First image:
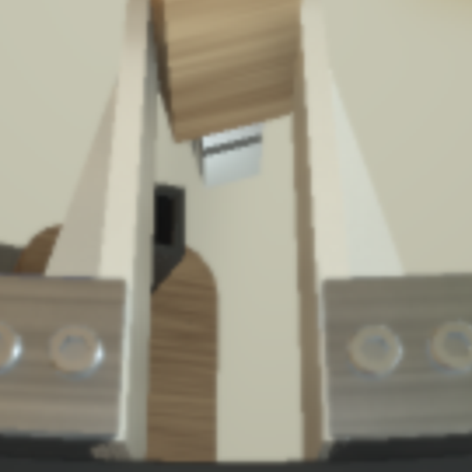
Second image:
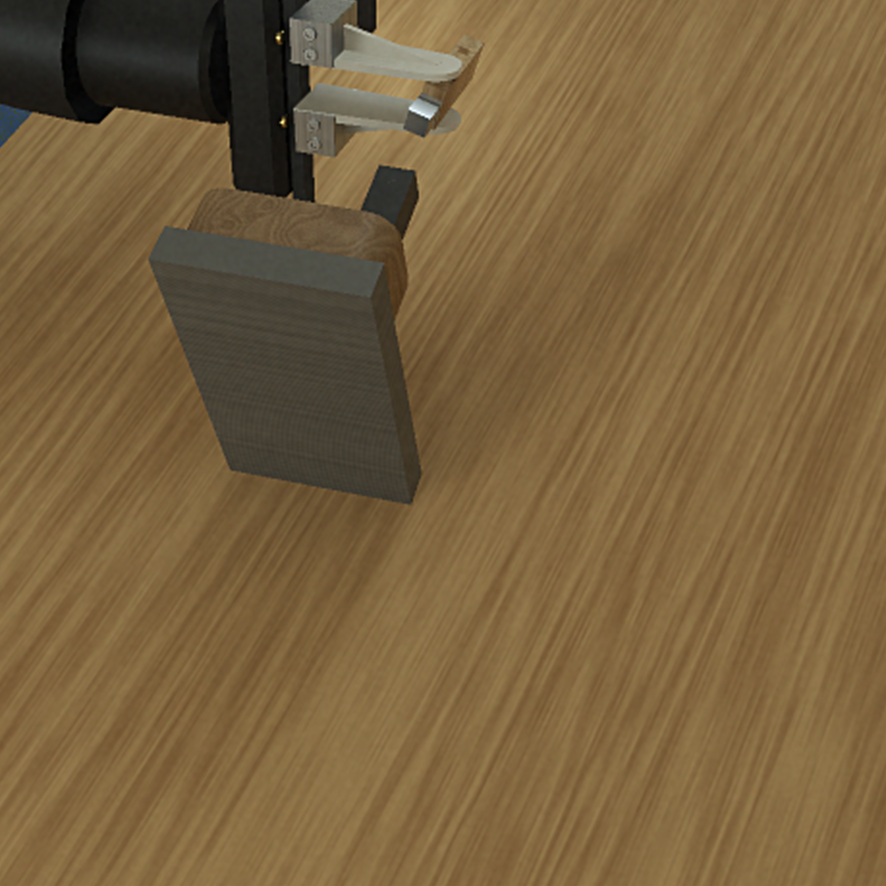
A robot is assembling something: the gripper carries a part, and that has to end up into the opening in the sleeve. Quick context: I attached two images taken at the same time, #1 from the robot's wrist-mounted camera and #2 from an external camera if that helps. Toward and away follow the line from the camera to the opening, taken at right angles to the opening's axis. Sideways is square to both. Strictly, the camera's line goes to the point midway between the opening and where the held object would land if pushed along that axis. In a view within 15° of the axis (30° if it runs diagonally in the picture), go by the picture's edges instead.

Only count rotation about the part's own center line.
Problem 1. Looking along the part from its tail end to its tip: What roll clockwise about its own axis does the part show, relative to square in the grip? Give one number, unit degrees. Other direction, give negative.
-16
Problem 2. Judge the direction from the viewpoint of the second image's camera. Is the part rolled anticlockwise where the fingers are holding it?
No
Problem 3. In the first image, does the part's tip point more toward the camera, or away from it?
Away
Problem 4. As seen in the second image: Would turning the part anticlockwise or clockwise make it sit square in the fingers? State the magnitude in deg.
16° anticlockwise
